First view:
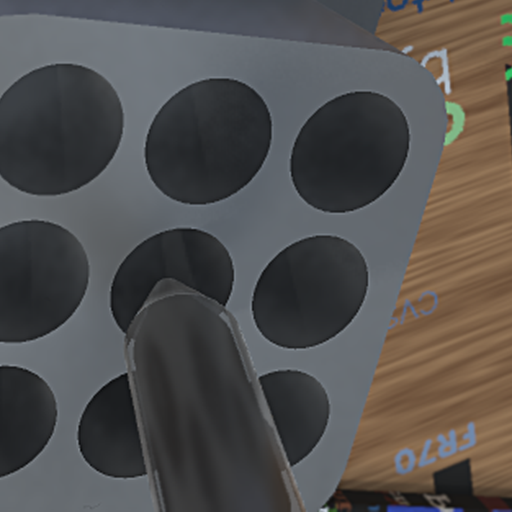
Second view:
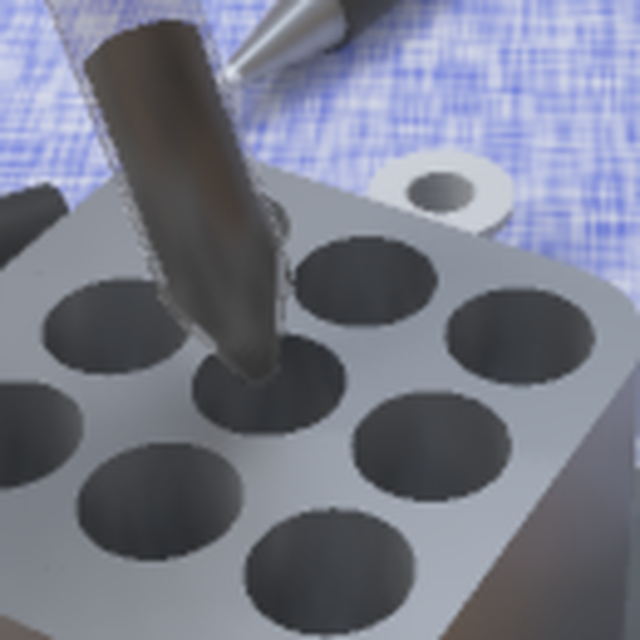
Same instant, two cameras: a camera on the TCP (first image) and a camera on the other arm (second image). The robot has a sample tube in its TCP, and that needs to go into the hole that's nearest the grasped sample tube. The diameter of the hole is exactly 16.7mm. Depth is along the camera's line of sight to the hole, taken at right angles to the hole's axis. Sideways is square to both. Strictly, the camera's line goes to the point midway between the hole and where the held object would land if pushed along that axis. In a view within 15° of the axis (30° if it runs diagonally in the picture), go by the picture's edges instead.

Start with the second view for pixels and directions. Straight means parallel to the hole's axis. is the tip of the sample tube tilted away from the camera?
no
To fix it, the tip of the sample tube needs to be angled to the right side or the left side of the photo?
It needs to be angled to the left side.
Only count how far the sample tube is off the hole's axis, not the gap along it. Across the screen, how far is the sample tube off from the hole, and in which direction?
0.8 mm to the left
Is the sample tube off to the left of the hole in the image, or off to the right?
It's off to the left.
